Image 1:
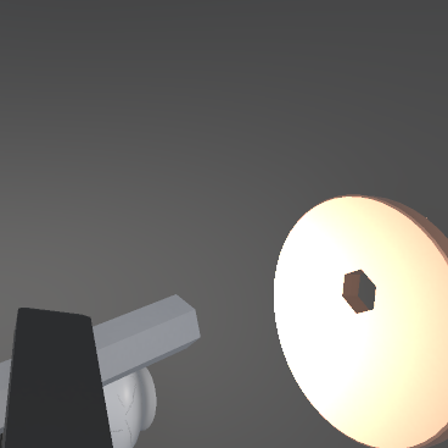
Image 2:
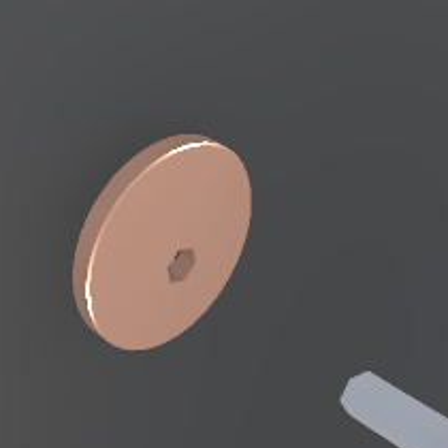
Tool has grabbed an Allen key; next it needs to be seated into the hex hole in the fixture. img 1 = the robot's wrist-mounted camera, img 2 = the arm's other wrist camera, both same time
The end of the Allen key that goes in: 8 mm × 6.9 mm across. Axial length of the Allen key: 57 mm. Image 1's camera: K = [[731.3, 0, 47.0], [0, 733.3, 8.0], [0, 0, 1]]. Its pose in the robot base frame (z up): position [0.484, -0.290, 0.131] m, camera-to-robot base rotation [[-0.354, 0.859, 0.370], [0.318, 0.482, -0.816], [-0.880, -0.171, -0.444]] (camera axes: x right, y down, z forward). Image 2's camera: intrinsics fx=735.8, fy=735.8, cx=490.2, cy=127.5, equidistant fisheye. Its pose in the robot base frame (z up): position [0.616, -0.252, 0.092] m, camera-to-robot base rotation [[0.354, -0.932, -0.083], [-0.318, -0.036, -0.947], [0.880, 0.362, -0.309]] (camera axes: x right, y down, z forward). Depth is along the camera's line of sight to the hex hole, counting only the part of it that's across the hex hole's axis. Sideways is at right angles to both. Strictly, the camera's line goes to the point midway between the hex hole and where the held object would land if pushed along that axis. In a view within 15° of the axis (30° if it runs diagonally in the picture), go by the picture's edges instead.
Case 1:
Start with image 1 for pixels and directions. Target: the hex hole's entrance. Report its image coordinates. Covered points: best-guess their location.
(358, 291)
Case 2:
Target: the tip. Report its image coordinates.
(183, 320)
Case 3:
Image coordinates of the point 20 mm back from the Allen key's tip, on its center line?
(84, 362)
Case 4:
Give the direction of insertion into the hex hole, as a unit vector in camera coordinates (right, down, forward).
[0.88, 0.17, 0.44]
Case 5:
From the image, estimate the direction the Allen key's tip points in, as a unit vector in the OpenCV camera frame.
[0.80, -0.03, 0.60]
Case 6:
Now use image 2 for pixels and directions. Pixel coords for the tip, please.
(355, 390)
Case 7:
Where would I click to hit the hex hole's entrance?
(181, 265)
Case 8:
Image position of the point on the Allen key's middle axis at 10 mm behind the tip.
(401, 419)
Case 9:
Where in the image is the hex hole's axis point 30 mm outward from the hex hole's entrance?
(302, 341)
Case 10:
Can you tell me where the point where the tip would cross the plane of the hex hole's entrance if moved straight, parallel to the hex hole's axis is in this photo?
(162, 268)
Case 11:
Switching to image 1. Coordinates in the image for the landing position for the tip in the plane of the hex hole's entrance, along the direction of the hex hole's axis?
(378, 315)
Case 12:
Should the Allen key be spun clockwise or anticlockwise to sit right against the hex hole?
clockwise
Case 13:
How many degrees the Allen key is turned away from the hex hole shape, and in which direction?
13.8° counterclockwise
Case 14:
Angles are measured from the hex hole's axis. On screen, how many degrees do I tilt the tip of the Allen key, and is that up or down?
14.6°, down
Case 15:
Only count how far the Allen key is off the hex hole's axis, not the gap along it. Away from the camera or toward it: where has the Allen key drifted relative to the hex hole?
Toward it
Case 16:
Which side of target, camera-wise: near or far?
Near.
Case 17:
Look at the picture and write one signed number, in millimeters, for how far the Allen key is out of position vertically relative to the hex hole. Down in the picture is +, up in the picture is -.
+4 mm
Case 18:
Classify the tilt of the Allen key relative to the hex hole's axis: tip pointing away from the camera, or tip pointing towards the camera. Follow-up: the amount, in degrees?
5.9° away
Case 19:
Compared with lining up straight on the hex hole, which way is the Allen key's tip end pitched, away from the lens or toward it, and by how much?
Away from the lens, 5.9°
